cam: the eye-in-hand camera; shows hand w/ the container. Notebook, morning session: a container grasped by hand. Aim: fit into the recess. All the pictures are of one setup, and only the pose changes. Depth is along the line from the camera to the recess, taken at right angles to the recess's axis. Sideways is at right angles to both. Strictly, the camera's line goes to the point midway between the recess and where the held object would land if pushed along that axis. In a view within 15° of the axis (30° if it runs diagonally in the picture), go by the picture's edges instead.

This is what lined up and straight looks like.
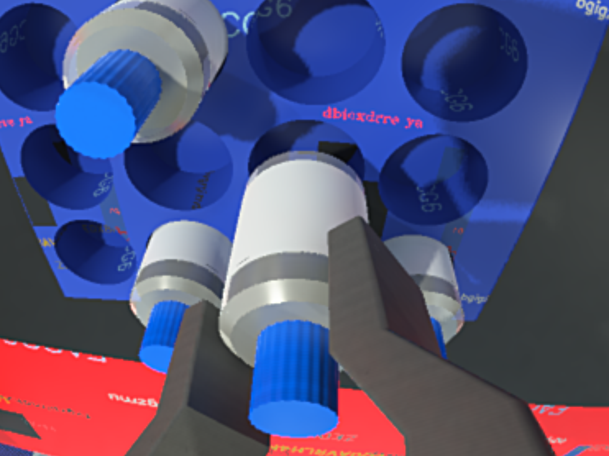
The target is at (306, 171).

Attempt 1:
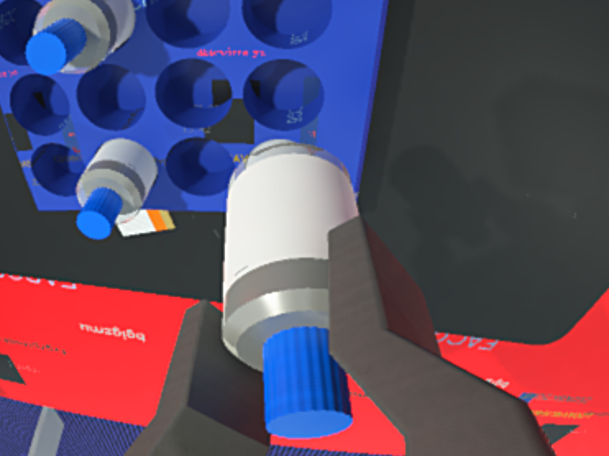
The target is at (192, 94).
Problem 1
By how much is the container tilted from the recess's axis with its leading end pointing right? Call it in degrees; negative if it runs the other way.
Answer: -8
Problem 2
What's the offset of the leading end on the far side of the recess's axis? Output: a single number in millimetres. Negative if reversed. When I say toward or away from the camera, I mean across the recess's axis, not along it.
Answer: -17.1
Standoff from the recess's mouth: 57.5 mm

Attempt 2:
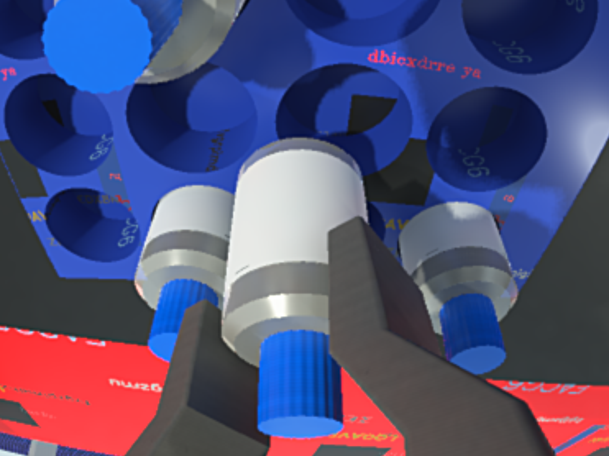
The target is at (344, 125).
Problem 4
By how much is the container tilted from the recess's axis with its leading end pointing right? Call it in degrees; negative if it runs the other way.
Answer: -1
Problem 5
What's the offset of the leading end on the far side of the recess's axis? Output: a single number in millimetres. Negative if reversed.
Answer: 10.2
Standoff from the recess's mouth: 2.9 mm
